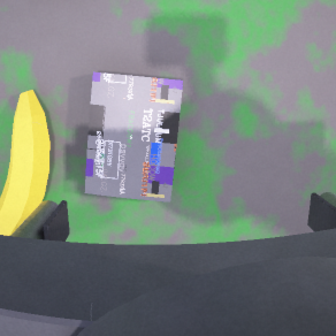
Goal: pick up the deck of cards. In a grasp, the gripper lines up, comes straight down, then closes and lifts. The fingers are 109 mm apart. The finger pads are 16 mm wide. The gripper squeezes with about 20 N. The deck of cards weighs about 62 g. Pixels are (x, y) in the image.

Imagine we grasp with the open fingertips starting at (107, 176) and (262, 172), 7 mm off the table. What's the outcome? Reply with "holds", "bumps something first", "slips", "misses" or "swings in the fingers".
bumps something first
